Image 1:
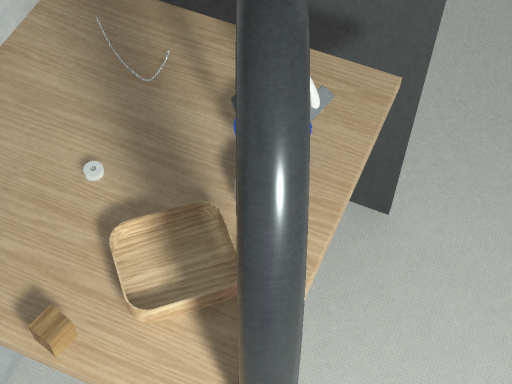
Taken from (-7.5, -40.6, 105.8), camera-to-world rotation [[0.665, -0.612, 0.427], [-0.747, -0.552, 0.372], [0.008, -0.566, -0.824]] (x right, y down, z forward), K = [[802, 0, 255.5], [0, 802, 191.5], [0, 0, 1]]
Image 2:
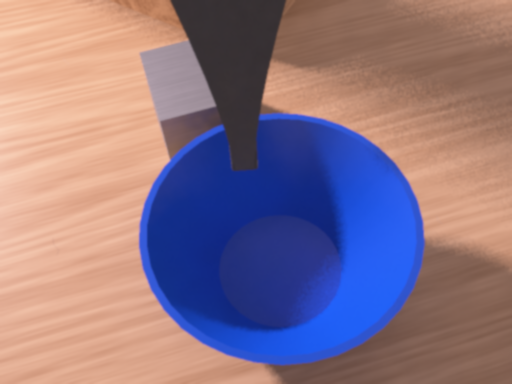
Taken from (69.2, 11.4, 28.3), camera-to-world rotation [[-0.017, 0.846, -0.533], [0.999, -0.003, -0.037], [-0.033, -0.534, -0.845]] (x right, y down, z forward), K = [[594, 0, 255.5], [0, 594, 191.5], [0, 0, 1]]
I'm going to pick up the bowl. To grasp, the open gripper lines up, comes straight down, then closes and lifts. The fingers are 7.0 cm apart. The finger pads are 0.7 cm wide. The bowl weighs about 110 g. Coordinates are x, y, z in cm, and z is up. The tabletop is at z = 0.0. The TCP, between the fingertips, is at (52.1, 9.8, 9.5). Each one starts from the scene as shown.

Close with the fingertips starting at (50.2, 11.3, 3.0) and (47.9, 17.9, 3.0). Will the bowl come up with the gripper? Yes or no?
No

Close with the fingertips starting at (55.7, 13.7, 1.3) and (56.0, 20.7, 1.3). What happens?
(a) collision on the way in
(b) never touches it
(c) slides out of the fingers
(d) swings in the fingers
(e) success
d
